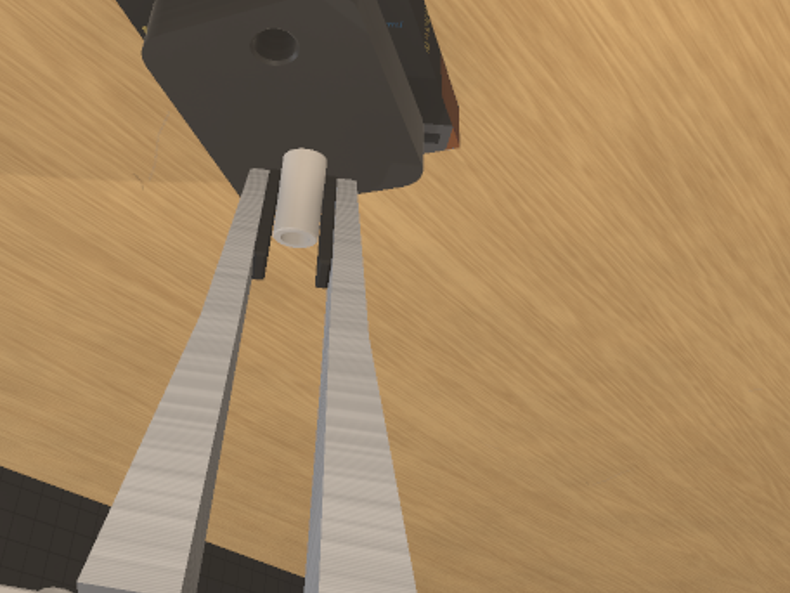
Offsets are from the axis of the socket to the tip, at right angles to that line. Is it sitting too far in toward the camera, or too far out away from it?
Too far out away from it
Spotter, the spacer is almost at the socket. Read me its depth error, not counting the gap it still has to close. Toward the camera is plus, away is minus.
-7 mm
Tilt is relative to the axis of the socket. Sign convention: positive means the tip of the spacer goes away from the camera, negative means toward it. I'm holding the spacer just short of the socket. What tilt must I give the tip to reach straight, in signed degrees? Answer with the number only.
7.8
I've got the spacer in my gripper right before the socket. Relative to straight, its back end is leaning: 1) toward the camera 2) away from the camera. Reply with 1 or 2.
2
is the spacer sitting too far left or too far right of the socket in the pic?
too far right
